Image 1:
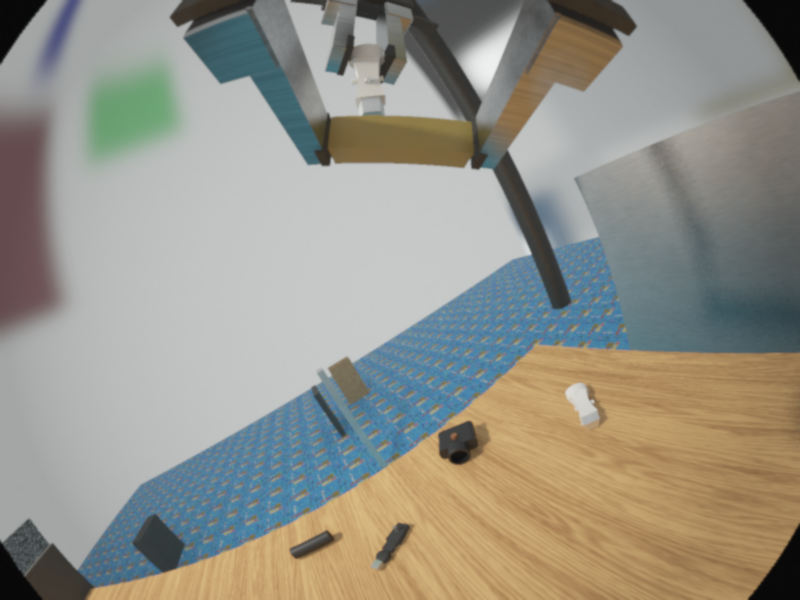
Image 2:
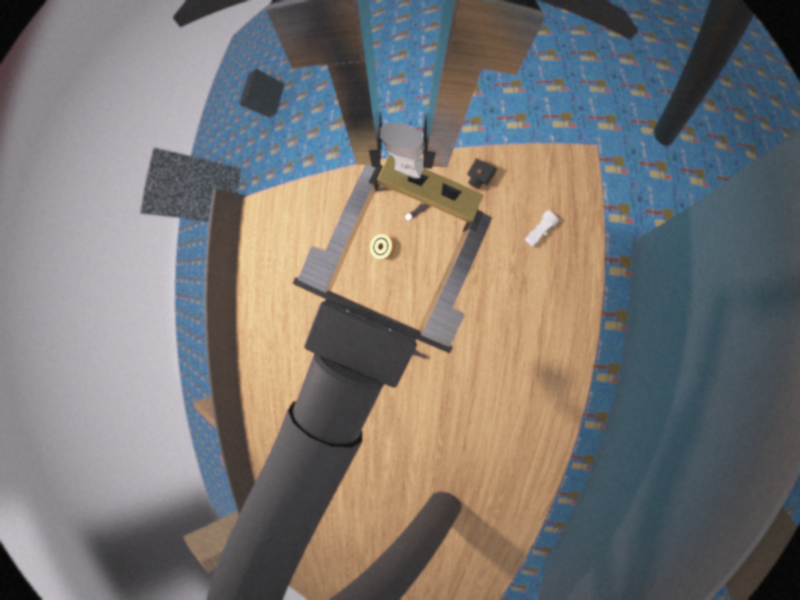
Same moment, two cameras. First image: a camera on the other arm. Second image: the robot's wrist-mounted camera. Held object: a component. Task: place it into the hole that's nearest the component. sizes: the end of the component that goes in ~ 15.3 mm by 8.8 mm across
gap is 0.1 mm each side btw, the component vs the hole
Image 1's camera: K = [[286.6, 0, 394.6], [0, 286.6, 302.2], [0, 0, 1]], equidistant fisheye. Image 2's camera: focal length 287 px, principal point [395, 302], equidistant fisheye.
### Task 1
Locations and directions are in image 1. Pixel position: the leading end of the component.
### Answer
[372, 115]
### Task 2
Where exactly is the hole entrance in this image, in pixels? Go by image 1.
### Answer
[380, 125]
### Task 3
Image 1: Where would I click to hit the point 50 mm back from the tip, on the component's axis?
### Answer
[366, 59]
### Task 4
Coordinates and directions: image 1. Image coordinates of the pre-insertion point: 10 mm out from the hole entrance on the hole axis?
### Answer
[381, 111]
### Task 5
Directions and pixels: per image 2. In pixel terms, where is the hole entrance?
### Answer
[416, 178]
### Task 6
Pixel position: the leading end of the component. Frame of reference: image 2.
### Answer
[411, 170]
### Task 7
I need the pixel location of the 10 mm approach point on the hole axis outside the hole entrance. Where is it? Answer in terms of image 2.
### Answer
[417, 174]
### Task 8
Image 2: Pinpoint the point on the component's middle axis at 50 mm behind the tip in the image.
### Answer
[403, 142]
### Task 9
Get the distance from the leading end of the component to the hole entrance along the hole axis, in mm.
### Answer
8.4 mm
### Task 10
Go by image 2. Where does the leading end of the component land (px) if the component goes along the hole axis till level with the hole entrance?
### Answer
[411, 173]
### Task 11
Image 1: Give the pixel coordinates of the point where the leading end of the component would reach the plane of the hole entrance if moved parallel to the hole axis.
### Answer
[371, 126]
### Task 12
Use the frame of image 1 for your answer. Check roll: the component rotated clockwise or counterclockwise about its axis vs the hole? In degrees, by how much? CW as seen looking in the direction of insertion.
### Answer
0°
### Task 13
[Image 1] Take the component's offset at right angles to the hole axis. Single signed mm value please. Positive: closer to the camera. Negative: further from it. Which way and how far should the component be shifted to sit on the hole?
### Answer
2.0
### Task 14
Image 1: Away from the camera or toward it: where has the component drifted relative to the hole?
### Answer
Away from it
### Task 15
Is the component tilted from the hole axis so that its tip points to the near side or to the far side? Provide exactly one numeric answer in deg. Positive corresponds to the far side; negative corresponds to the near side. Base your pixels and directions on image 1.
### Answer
-1
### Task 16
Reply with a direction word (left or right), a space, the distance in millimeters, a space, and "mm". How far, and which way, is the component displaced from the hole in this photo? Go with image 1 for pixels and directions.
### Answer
left 5.0 mm
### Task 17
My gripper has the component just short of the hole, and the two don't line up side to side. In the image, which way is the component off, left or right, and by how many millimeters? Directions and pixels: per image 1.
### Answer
Left, 5.0 mm
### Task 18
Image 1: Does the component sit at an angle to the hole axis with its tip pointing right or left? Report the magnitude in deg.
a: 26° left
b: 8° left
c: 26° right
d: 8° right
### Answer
d
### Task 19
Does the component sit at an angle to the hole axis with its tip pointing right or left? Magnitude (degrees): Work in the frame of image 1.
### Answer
right, 8°
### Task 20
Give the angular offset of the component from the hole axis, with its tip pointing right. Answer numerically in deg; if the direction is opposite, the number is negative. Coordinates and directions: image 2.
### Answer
7
